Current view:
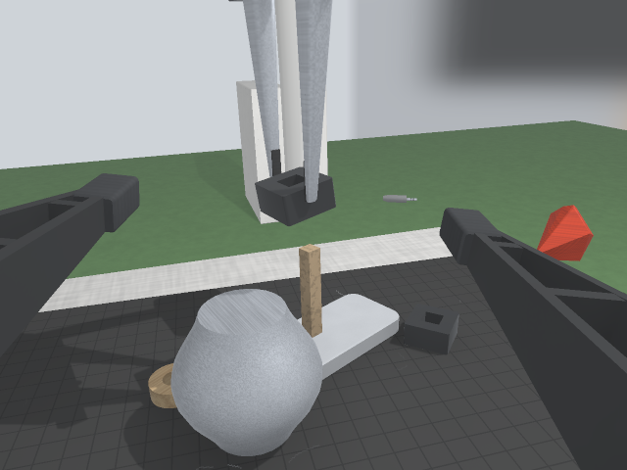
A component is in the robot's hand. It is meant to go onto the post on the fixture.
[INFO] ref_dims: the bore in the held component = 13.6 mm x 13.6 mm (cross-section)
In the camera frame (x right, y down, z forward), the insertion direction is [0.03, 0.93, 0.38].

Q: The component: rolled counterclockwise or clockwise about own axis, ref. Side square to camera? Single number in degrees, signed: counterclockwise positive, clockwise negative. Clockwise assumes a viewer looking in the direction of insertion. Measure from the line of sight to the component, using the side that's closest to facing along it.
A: 29
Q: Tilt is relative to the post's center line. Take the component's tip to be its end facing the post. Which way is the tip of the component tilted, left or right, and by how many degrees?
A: Right, 7 degrees
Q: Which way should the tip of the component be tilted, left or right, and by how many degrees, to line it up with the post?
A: Left, 7 degrees
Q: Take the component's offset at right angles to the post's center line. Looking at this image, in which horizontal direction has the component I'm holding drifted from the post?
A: To the left.
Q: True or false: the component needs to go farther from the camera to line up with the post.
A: True
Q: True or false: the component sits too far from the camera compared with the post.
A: False
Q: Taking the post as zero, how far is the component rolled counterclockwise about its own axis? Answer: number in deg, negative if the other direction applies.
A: -9
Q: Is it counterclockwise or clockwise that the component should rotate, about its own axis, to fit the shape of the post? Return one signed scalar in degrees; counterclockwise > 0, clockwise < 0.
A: 9
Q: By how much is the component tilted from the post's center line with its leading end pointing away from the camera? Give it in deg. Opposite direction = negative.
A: 4
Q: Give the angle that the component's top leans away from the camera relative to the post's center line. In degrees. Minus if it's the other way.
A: -4
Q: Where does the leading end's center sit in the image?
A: x=297, y=209
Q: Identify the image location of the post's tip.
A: x=309, y=248
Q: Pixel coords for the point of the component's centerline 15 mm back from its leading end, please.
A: x=293, y=184
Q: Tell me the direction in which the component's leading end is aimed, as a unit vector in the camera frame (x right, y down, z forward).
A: [0.14, 0.88, 0.44]
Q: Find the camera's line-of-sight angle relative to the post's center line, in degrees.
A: 66°
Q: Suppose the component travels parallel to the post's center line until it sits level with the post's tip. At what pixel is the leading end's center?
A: x=300, y=273
